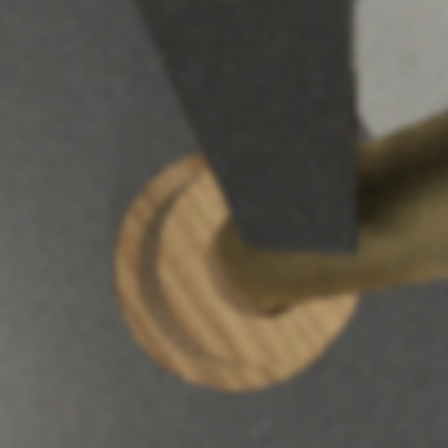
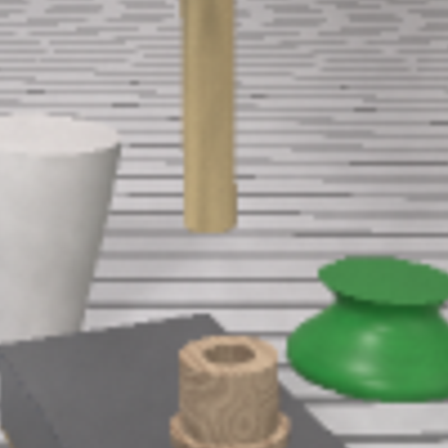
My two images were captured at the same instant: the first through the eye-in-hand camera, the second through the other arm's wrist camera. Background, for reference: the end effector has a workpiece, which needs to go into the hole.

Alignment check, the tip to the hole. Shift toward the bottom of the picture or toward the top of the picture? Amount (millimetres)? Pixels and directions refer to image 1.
0 mm
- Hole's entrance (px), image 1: x=261, y=262
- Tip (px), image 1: x=276, y=247
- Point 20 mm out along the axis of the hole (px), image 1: x=303, y=250
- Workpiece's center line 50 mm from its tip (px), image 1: x=418, y=204
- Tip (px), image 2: x=210, y=224
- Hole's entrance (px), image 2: x=229, y=354
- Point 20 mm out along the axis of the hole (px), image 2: x=228, y=254
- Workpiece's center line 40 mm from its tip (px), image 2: x=207, y=12
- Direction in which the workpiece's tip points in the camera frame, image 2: [0.01, 0.97, 0.24]
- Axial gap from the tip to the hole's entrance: 26 mm
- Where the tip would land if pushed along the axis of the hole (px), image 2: x=211, y=353
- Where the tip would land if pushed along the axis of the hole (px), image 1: x=225, y=262
